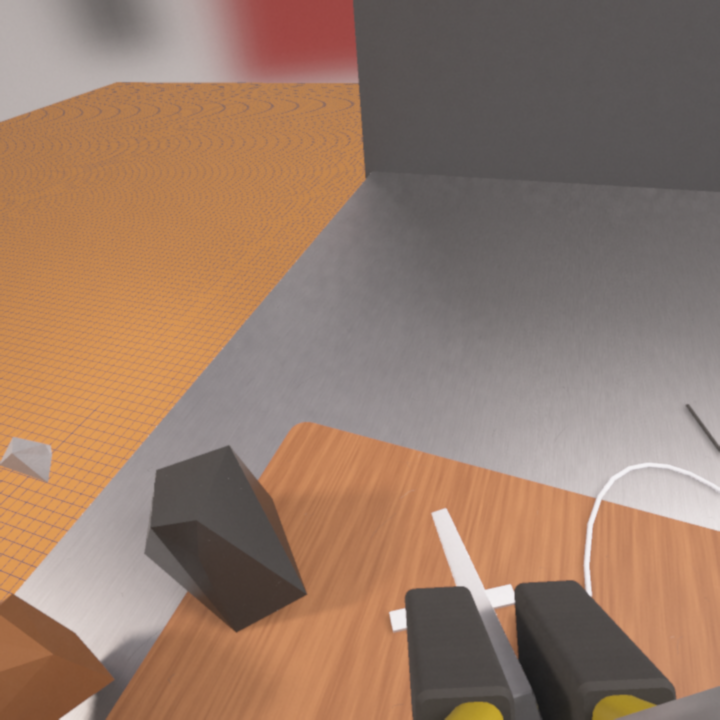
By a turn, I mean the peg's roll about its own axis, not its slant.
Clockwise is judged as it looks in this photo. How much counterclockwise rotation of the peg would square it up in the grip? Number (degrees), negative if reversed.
-15
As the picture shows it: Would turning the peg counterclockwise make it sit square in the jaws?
No
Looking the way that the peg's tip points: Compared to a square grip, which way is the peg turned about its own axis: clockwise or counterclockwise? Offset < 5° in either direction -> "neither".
Counterclockwise
